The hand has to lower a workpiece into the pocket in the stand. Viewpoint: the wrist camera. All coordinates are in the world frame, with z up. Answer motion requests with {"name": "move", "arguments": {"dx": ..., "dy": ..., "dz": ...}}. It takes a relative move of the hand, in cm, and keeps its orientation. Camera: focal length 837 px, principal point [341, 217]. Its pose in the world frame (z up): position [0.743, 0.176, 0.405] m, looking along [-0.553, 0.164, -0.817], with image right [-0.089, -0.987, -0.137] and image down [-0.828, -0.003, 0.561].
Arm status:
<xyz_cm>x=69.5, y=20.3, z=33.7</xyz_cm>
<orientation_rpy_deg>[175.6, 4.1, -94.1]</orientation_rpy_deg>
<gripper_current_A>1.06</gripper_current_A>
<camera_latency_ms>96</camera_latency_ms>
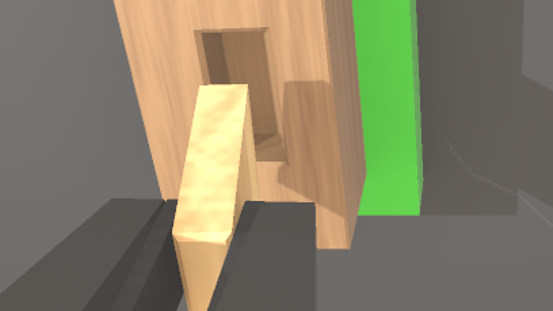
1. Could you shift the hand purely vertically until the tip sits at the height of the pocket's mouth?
{"name": "move", "arguments": {"dx": 0.0, "dy": 0.0, "dz": -0.8}}
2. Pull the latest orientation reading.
[175.6, 4.1, -94.1]
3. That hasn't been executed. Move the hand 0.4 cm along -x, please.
{"name": "move", "arguments": {"dx": -0.4, "dy": 0.0, "dz": 0.0}}
